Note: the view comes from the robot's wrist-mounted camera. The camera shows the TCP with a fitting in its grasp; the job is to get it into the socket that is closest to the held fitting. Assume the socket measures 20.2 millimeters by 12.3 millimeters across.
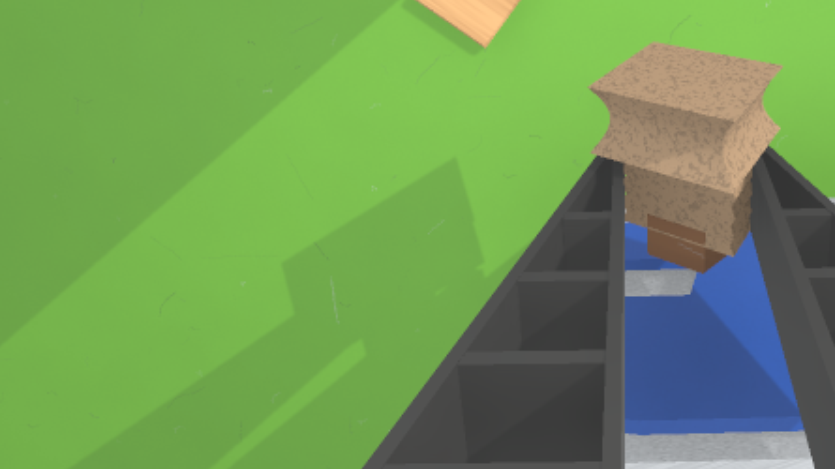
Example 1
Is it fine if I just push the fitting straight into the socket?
No. Tilt the fitting's tail end 5° further from the camera, pivoting on its tip. Roll it 30° anticlockwise, as seen from its tail end. Shift the fitting 6 mm to the left and 7 mm further from the camera. Then push it straight in.
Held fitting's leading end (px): (686, 249)
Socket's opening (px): (655, 276)
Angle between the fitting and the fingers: 90°
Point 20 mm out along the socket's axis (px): (652, 186)
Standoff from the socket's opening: 11 mm
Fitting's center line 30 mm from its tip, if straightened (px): (684, 100)
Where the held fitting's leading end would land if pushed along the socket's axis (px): (687, 298)
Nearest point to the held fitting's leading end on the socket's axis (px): (653, 229)
